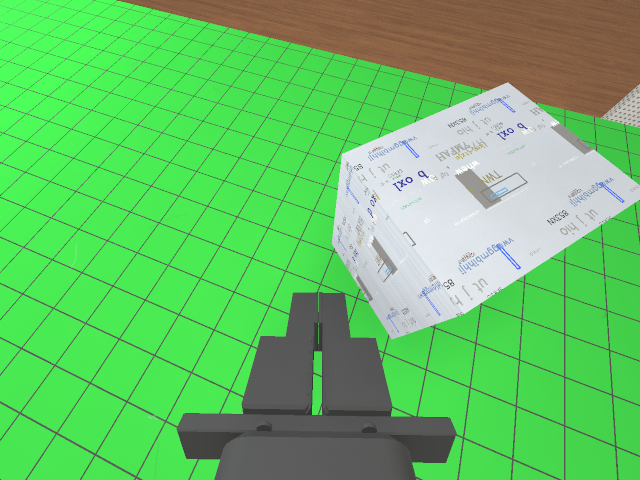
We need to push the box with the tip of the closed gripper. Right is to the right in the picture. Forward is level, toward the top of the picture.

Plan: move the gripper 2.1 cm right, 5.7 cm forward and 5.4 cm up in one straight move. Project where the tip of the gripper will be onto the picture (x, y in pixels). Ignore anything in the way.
[360, 168]

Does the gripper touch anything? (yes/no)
yes
